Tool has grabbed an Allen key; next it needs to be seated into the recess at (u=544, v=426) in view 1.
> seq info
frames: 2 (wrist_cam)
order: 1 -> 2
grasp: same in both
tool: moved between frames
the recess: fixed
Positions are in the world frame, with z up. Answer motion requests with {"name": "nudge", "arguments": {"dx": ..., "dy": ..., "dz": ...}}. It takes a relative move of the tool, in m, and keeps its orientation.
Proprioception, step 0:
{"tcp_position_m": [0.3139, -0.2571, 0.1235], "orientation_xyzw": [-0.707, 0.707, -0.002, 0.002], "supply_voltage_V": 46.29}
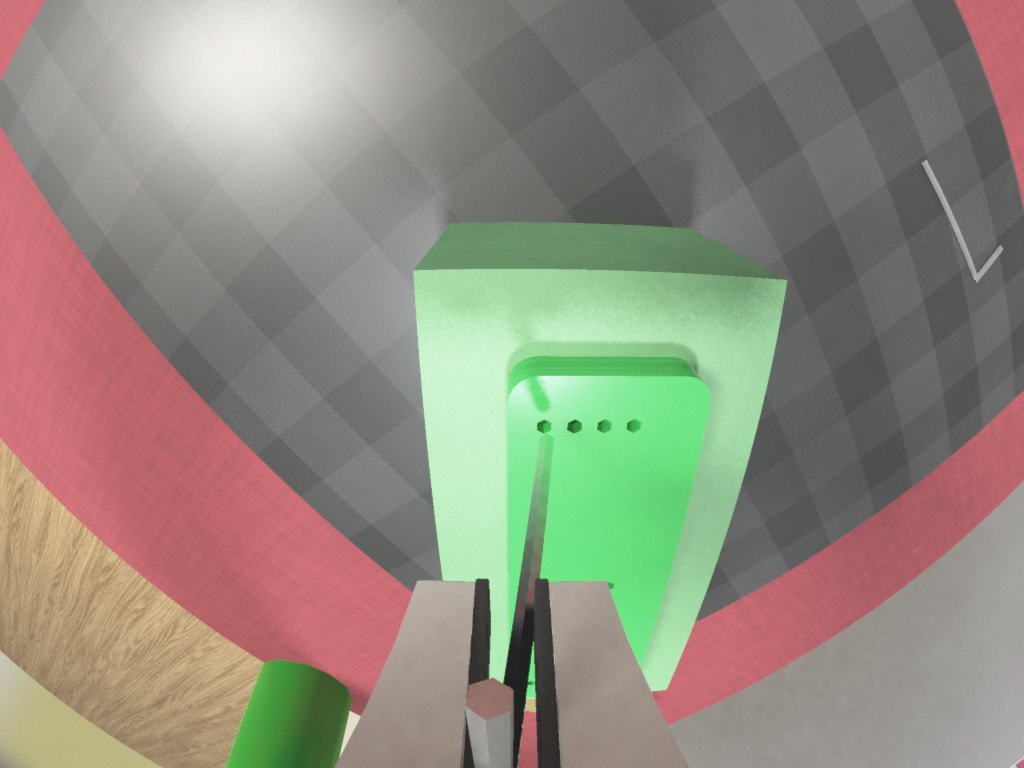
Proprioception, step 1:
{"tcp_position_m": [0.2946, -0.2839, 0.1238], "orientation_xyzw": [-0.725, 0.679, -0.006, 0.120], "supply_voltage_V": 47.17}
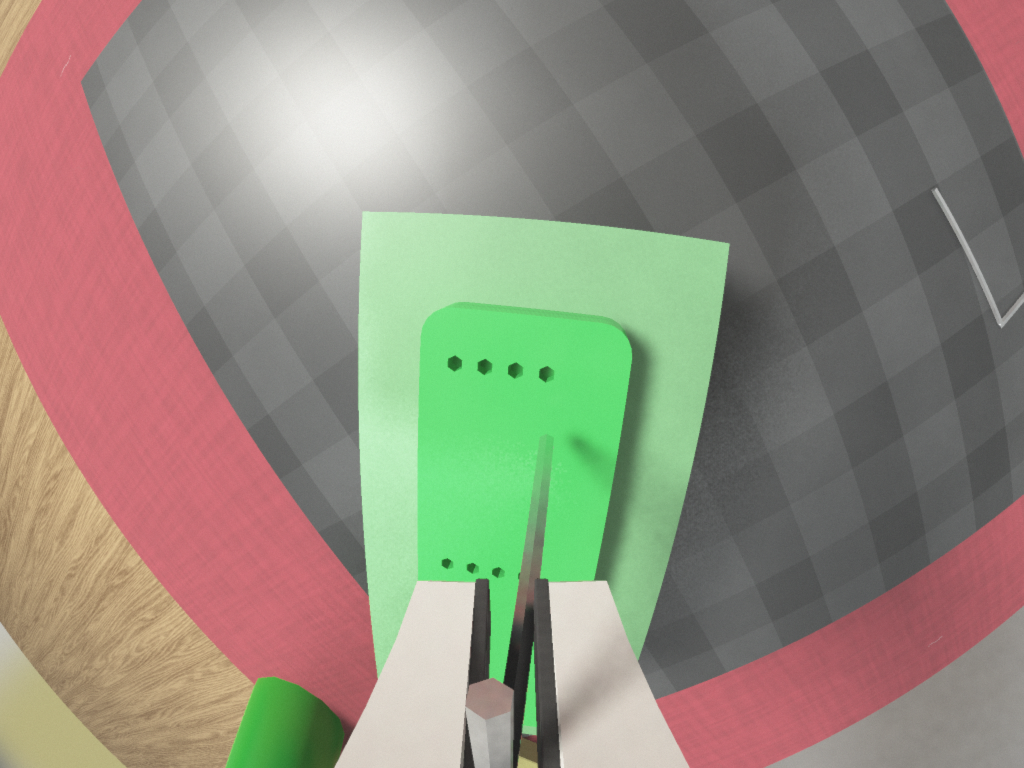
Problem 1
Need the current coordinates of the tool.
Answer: [0.2946, -0.2839, 0.1238]
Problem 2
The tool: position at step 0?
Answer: [0.3139, -0.2571, 0.1235]
